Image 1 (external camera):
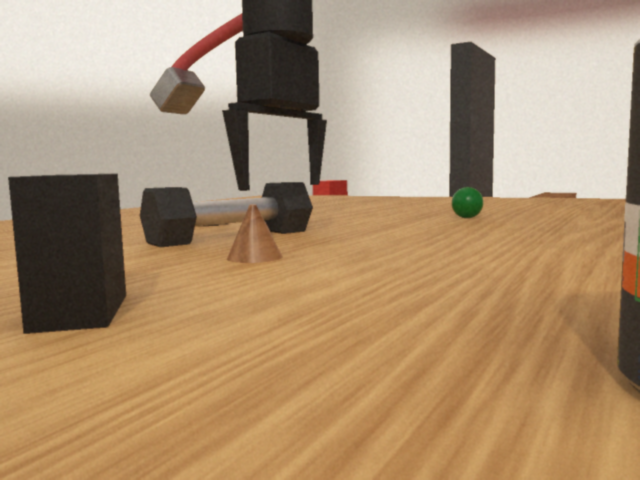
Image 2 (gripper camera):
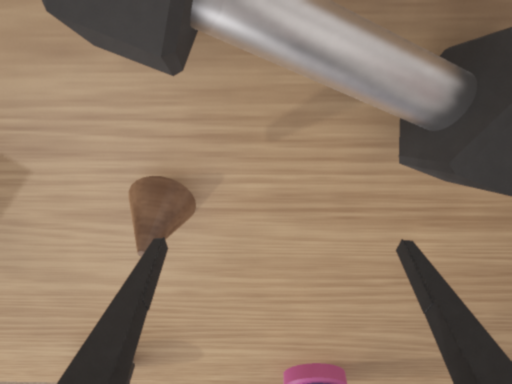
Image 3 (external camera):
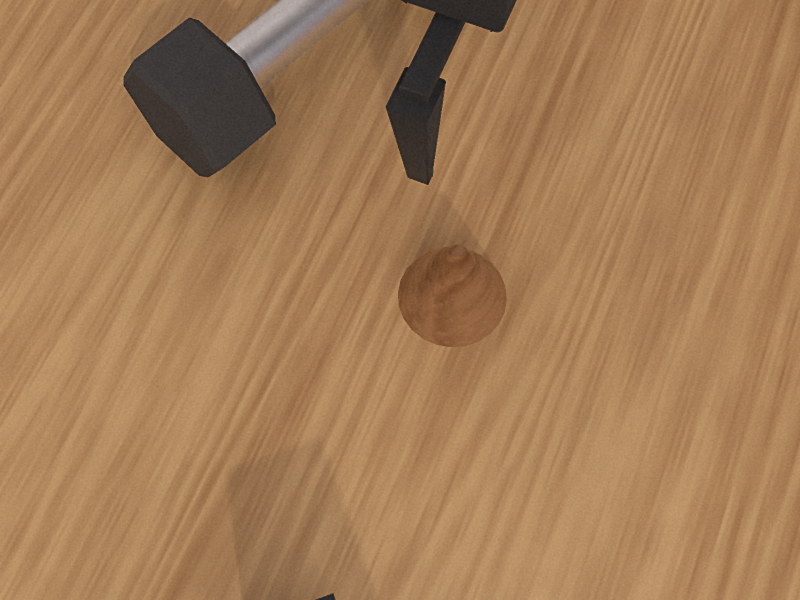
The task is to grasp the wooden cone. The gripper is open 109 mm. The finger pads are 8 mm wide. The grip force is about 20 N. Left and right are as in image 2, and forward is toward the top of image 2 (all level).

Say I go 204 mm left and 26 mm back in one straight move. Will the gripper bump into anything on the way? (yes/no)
yes
